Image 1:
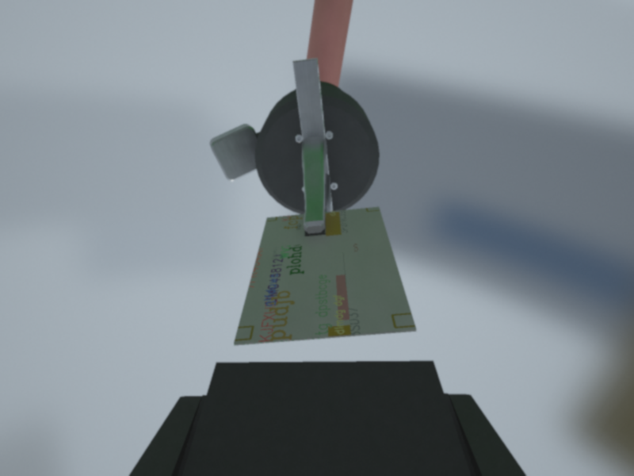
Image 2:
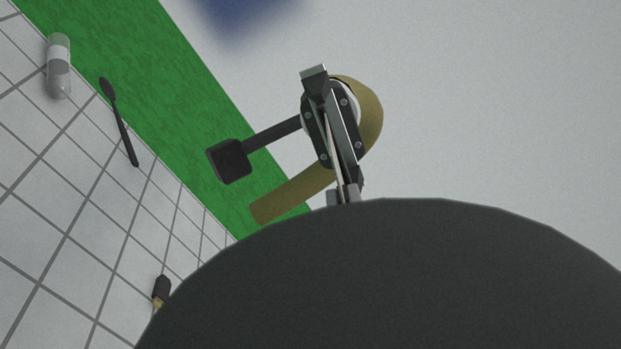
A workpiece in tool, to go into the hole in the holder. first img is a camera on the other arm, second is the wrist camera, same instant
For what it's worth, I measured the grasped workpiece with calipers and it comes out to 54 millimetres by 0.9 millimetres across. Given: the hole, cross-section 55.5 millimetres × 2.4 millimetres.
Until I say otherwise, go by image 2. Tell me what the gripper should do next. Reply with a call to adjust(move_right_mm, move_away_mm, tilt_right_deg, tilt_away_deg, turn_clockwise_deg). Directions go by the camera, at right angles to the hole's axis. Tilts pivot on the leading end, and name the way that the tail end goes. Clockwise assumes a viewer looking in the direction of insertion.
adjust(0.3, 0.0, 0, 0, -5)

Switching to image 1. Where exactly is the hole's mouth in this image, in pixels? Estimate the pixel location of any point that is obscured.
[324, 368]

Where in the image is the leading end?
[323, 337]

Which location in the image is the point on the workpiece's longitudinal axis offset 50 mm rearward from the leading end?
[323, 251]

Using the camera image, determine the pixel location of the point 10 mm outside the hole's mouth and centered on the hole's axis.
[324, 341]

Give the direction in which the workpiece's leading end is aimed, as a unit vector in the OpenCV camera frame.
[-0.01, 0.48, -0.88]

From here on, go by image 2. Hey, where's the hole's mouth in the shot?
[336, 153]

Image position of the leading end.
[336, 159]

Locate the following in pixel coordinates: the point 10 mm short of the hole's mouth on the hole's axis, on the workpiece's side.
[337, 158]

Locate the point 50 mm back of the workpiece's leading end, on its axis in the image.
[342, 191]

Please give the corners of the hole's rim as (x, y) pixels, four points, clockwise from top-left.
[318, 110], [322, 109], [353, 194], [349, 195]

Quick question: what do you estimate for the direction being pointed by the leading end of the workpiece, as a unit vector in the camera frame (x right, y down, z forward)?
[0.02, -0.32, 0.95]

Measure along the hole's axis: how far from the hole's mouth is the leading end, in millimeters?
11.3 mm

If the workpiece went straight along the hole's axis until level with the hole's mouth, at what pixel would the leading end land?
[335, 153]

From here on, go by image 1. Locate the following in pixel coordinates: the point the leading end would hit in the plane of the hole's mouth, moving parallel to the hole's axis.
[324, 367]
